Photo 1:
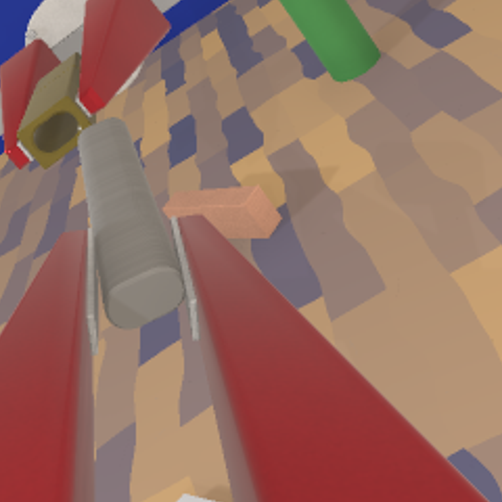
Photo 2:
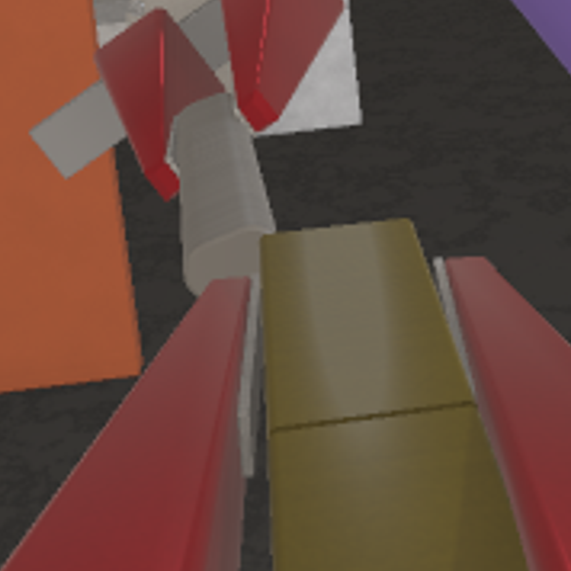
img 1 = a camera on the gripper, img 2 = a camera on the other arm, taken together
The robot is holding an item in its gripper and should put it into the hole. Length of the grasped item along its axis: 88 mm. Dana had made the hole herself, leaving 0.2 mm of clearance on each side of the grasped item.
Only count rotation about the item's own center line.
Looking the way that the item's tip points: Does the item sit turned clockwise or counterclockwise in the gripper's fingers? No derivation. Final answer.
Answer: Counterclockwise

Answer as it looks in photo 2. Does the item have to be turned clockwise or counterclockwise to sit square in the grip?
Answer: Counterclockwise

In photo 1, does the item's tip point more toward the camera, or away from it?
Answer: Away

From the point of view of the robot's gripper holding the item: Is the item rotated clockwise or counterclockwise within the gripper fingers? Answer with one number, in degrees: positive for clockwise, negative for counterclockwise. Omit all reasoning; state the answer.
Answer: -16.1
